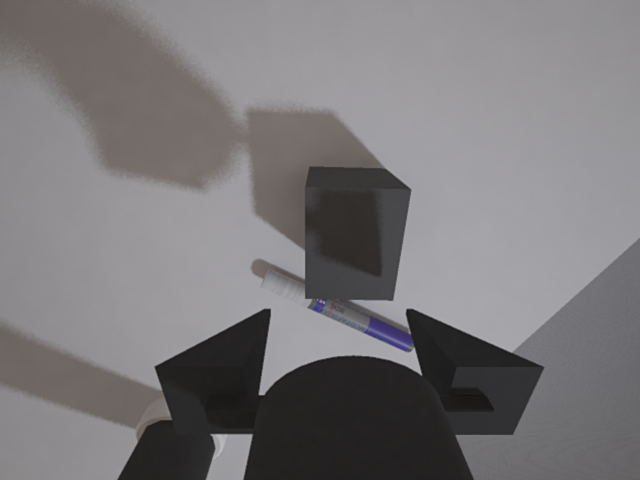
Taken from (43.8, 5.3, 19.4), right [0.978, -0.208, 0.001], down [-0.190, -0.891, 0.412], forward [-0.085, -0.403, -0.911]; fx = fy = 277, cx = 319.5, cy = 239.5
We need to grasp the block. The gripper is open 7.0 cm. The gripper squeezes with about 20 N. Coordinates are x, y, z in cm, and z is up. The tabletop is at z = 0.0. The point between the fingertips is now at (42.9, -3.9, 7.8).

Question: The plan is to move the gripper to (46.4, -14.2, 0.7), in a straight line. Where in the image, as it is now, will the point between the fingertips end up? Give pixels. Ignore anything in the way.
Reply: (393, 343)

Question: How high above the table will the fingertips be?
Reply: 0.7 cm

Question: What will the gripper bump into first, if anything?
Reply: Nothing
